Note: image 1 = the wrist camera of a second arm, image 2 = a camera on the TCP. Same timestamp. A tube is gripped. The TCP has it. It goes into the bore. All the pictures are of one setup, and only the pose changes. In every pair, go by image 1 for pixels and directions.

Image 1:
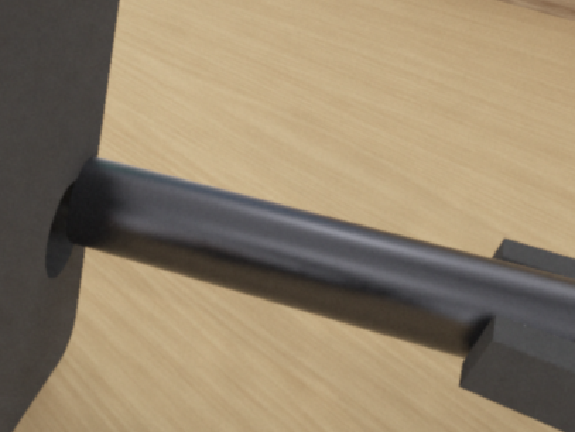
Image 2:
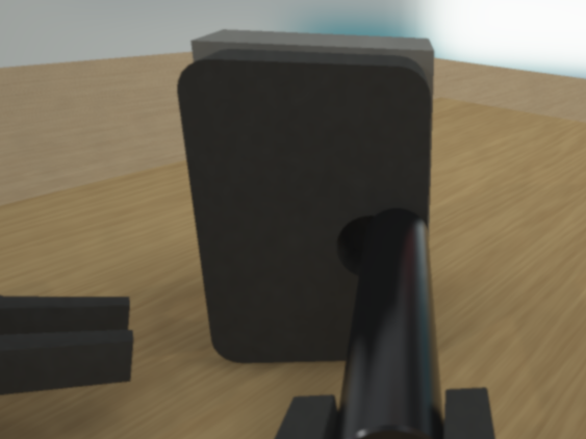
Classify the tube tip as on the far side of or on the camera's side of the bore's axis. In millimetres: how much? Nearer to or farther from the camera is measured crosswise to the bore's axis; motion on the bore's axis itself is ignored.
far side, 4.6 mm
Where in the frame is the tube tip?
[83, 200]
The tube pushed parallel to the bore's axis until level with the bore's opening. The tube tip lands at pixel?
[80, 199]

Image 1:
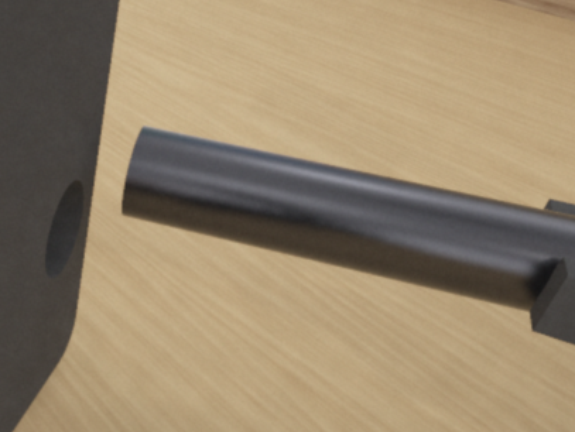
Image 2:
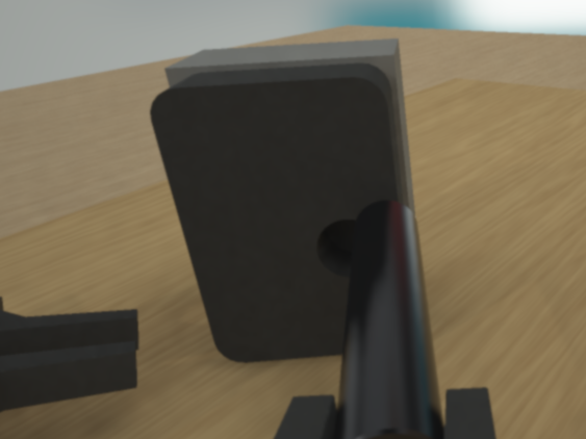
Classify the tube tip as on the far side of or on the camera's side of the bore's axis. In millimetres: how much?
far side, 6.6 mm
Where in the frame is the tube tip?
[134, 171]
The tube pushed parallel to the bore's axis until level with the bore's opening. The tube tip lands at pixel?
[92, 161]

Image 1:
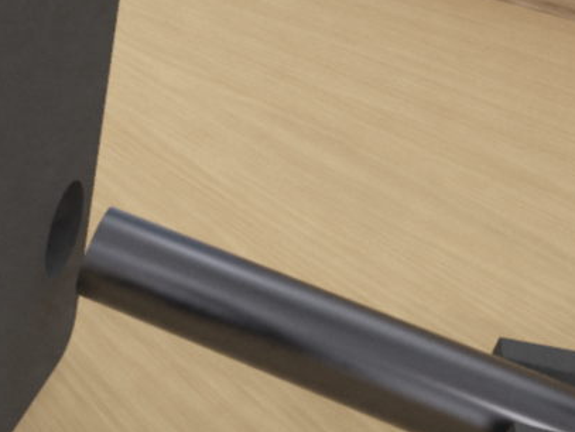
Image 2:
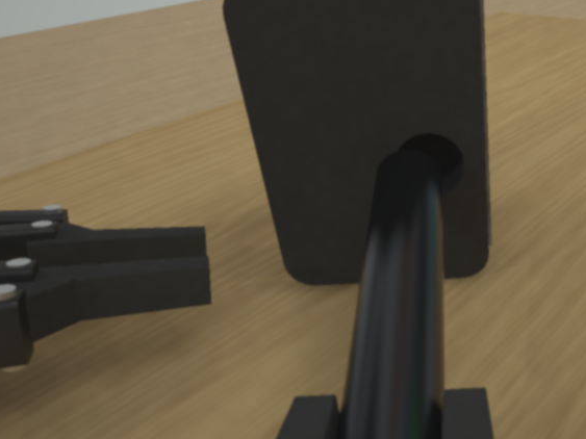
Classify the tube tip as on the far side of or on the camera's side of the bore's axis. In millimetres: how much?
camera's side, 4.7 mm
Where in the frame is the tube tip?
[94, 250]
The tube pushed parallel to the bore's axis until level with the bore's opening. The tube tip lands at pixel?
[55, 239]

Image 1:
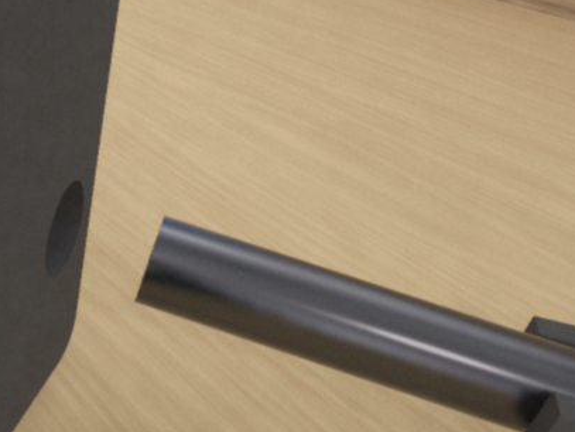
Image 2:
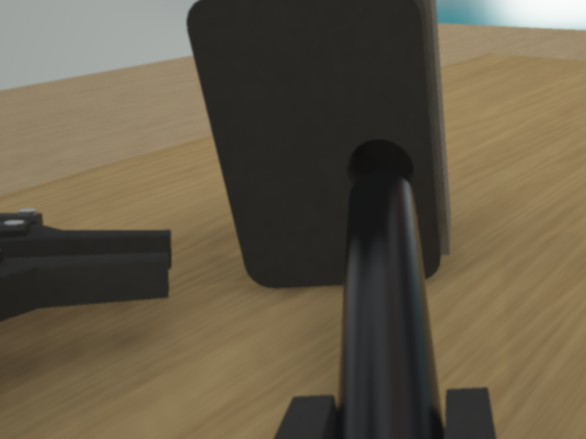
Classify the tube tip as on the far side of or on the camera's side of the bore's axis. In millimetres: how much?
far side, 3.0 mm
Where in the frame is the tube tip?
[149, 258]
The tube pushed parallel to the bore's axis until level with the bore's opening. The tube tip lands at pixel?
[67, 235]

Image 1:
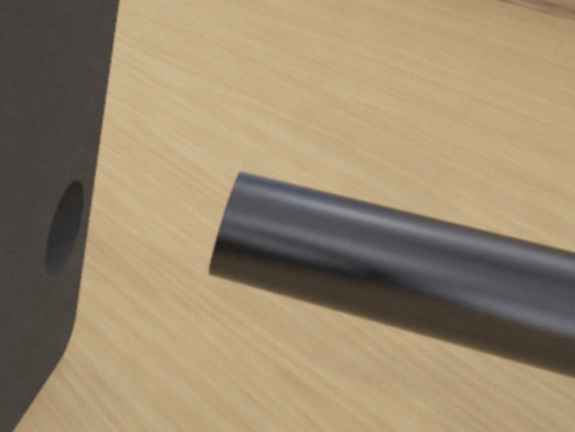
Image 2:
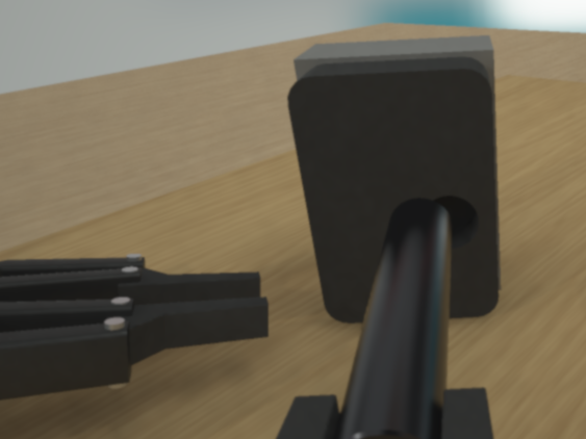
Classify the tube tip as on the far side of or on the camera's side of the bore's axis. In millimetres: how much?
camera's side, 12.3 mm
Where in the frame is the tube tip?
[224, 223]
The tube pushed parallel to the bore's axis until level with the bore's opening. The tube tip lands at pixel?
[58, 180]

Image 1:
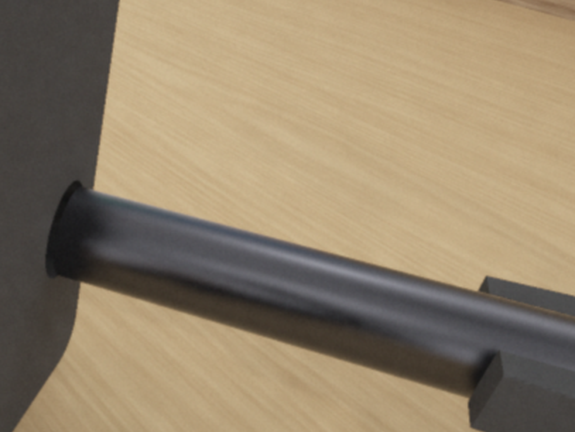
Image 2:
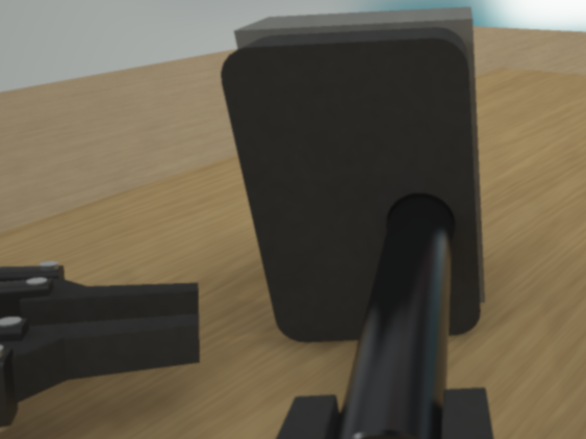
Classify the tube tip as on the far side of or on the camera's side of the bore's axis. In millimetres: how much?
0.0 mm
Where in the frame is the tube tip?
[70, 231]
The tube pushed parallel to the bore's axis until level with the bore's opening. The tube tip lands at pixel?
[65, 230]
